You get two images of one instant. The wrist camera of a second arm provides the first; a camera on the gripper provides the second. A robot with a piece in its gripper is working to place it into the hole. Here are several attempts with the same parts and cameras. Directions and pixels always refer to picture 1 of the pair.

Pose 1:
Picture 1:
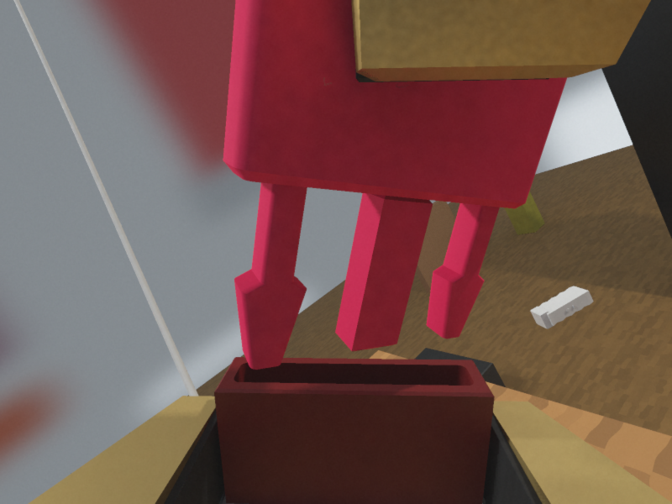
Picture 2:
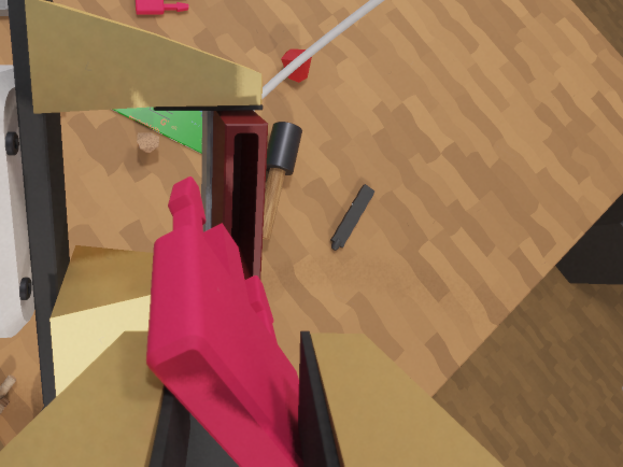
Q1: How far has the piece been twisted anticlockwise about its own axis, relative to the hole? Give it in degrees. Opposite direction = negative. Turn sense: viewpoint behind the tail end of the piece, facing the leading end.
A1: +31
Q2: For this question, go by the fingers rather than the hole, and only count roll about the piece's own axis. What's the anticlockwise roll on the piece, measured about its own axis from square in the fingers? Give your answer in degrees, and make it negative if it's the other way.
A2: +27
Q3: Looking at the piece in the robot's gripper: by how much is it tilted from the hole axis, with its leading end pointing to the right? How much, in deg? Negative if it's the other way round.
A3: -11
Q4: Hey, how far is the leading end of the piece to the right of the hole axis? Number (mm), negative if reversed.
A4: +1.9

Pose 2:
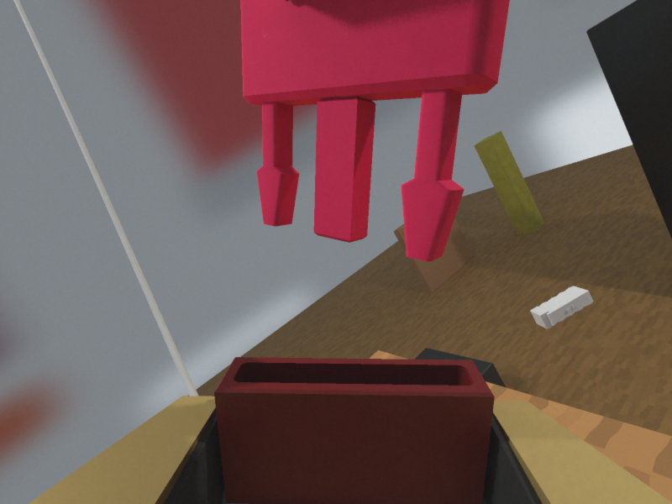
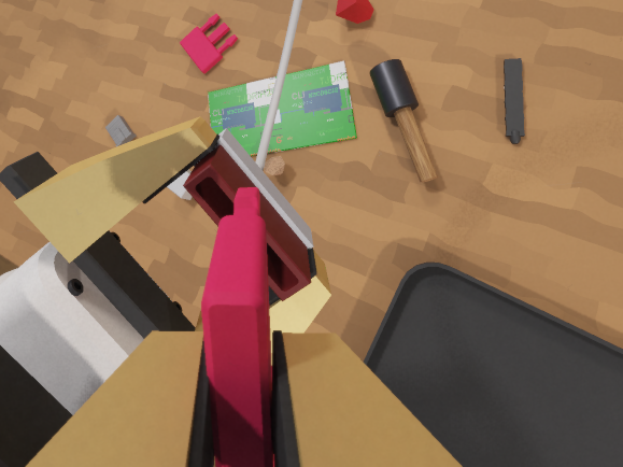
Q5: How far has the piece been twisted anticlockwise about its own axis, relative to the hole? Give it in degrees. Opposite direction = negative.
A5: -37
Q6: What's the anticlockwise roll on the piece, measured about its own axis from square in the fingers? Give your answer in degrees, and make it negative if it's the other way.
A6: +3
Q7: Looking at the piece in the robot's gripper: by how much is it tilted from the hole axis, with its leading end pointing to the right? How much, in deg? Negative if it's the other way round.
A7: -3
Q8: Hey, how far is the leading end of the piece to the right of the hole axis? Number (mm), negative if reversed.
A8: -1.8

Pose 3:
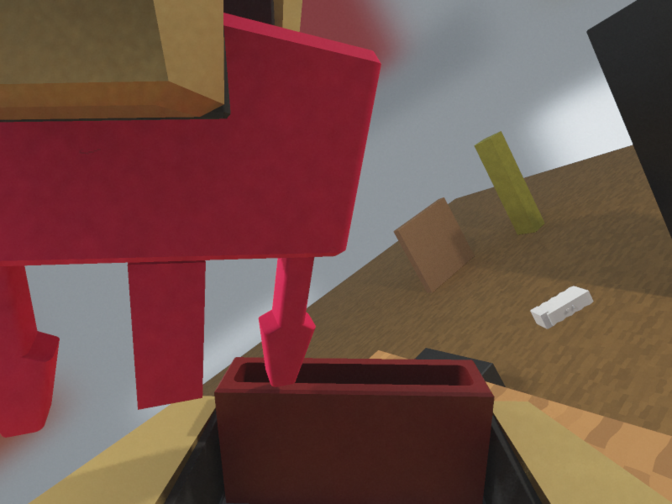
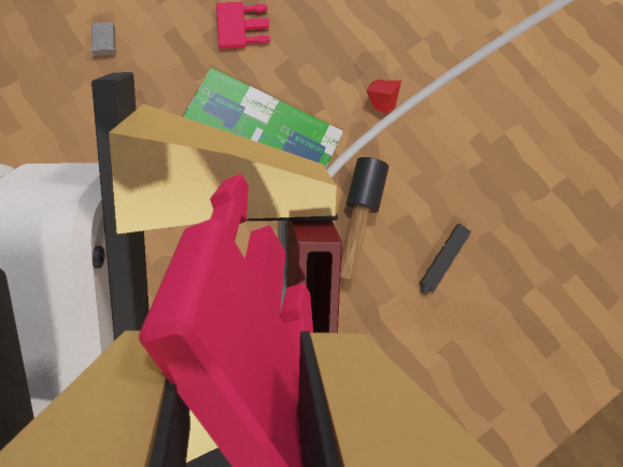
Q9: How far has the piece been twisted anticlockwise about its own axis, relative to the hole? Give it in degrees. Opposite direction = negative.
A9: +27
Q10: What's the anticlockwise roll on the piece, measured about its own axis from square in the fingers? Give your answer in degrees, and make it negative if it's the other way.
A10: +27
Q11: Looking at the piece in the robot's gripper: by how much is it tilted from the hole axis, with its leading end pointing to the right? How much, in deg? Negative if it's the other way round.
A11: -8
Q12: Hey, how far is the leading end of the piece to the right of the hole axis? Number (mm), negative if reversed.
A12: -25.7

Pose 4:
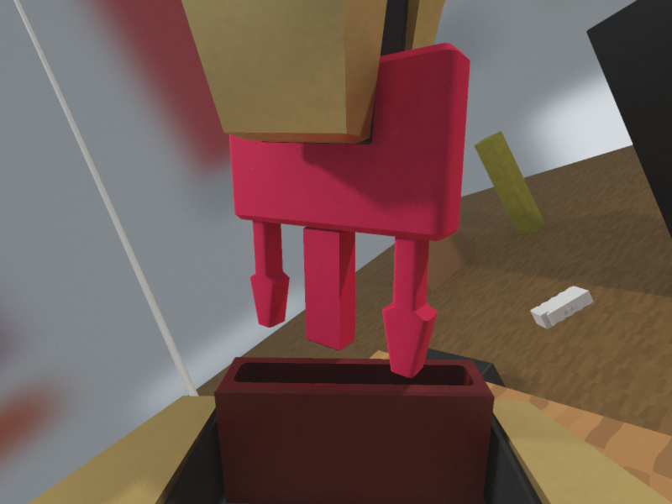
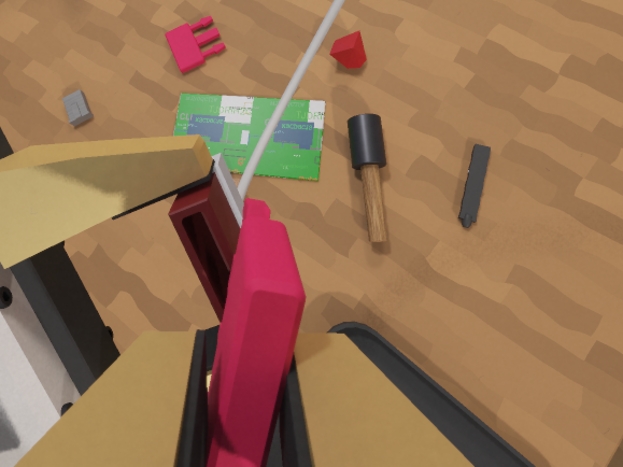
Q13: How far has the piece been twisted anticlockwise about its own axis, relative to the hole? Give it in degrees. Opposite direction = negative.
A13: -34
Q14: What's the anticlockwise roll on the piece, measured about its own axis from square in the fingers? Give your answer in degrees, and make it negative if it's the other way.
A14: -11
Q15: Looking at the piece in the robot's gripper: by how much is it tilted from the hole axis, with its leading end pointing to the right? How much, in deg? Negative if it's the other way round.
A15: 0
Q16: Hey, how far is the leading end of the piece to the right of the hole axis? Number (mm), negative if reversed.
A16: -3.6
